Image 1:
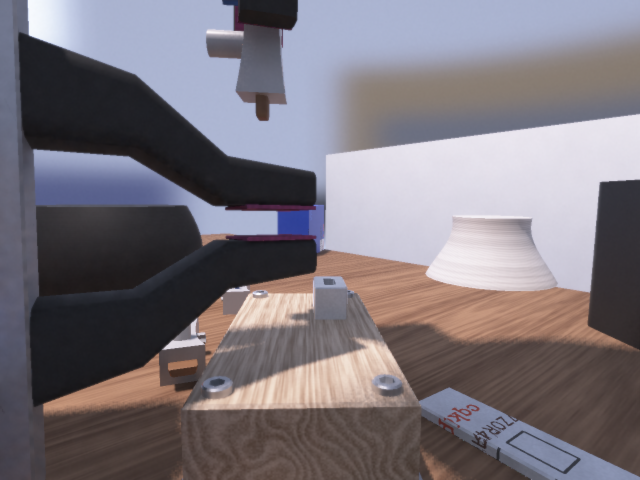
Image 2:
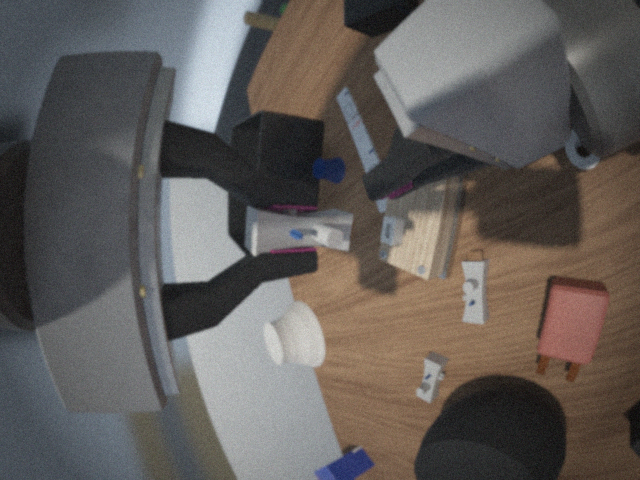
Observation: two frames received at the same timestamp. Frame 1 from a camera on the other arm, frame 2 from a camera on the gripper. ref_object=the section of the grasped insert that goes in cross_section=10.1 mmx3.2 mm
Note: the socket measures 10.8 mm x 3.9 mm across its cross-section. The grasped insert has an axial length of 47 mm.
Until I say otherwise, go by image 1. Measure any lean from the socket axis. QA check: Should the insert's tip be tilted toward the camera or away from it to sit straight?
The tip should be tilted 3° toward the camera.

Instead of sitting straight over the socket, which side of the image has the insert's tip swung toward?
Left

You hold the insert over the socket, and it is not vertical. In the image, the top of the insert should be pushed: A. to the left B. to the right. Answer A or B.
A

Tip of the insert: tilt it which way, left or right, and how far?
2° to the right

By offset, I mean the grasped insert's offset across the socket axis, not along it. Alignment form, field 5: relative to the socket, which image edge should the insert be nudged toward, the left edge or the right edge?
Right edge

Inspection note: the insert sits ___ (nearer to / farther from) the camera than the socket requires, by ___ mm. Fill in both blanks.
Nearer to, 8.5 mm

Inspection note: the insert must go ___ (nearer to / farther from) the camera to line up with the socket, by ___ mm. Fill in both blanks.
Farther from, 8.5 mm

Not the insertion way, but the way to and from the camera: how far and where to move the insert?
8.5 mm farther from the camera
